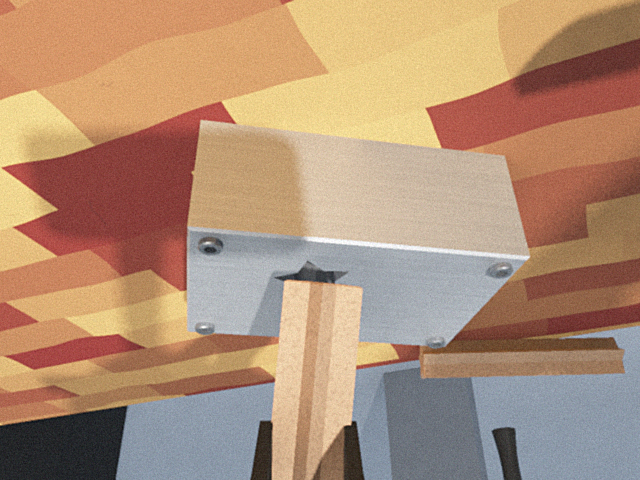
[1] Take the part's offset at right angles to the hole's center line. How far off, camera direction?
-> 16.9 mm too close to the camera.
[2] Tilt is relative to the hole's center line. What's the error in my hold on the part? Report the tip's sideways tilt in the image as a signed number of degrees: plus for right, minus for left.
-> 6.3°
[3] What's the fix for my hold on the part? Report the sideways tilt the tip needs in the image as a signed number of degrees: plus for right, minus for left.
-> -6.3°
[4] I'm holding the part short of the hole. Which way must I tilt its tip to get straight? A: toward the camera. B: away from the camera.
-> B
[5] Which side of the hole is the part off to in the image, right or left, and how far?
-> Right, 2.7 mm
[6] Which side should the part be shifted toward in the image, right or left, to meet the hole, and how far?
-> Left, 2.7 mm
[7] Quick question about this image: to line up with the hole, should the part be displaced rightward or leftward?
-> It should be displaced leftward.
